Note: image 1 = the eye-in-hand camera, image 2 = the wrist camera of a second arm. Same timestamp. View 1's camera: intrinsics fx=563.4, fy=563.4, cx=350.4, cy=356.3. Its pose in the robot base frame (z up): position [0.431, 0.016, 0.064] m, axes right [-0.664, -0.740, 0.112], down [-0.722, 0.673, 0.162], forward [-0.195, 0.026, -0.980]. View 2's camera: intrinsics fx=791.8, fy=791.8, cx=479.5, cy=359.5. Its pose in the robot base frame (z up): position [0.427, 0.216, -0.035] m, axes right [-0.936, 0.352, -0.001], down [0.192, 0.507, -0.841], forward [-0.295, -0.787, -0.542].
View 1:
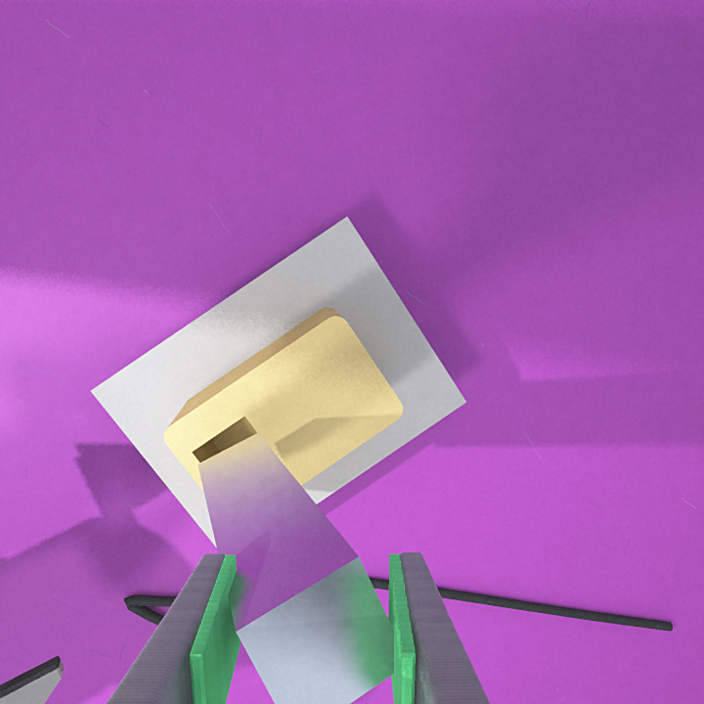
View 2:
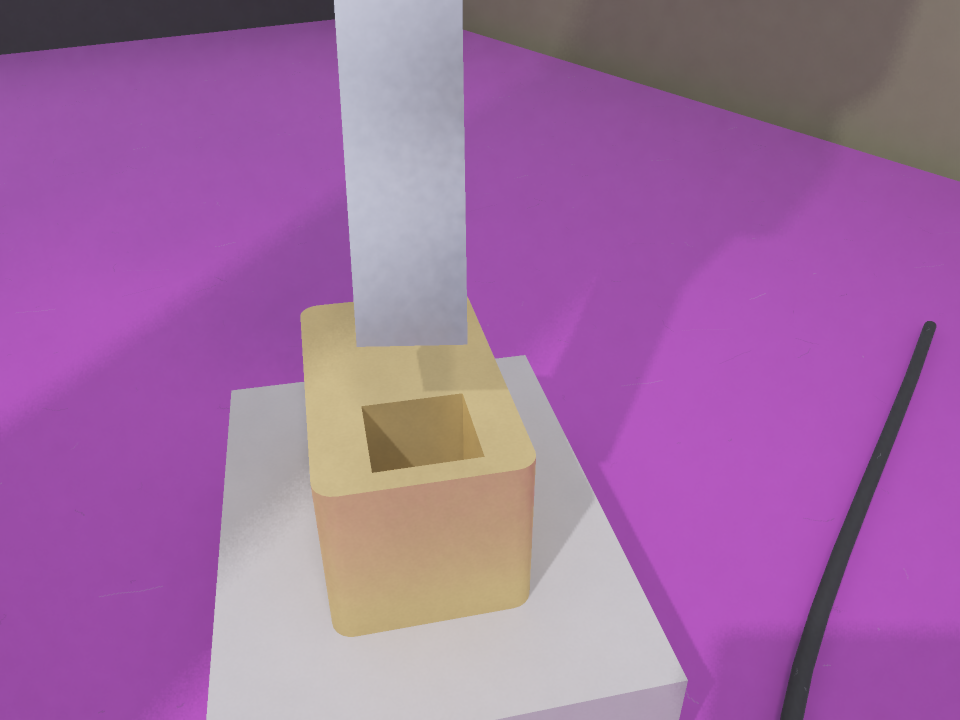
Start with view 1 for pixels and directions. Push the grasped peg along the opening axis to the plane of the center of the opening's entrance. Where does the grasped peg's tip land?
(247, 453)
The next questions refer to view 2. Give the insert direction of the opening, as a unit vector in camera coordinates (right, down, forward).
[0.00, 0.84, 0.54]
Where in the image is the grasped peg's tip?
(414, 329)
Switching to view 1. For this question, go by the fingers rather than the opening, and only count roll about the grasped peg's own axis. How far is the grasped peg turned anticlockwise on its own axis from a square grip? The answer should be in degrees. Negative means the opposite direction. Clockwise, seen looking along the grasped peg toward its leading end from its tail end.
+24
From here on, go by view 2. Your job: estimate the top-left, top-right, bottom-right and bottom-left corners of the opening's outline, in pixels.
(361, 406), (462, 393), (484, 456), (371, 472)
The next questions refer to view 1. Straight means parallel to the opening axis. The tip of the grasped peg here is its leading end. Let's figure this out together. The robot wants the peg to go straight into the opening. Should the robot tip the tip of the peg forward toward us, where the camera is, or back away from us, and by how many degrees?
Forward toward us, 8 degrees.
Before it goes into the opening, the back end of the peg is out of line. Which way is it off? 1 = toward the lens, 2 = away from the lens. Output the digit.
1
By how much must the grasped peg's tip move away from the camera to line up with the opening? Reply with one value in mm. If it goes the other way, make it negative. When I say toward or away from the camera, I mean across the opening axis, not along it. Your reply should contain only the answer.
+3
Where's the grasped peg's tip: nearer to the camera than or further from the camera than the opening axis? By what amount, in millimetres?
nearer, 3 mm
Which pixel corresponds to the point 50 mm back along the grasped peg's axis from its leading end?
(268, 528)
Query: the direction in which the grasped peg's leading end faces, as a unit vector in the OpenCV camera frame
[-0.31, -0.07, 0.95]
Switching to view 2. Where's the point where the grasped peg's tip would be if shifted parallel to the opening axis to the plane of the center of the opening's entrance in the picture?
(419, 418)
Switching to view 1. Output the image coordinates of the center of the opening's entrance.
(237, 458)
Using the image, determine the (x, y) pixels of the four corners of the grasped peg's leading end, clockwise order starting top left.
(197, 464), (258, 432), (285, 488), (226, 520)
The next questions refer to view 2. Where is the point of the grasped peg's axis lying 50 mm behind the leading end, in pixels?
(404, 80)
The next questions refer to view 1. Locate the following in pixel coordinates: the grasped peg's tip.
(242, 476)
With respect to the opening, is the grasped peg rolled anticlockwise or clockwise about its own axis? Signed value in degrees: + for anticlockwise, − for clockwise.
-10
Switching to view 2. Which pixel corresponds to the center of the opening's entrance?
(420, 430)
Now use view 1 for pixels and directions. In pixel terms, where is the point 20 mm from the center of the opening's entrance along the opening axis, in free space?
(232, 478)
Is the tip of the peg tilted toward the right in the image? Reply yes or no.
no
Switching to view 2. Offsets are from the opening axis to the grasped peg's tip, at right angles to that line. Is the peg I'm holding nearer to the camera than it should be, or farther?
It's farther than it should be.
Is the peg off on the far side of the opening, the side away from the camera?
Yes
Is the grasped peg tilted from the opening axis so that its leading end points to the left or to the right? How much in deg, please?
left, 1°
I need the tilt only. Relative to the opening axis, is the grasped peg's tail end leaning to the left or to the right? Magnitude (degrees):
right, 1°
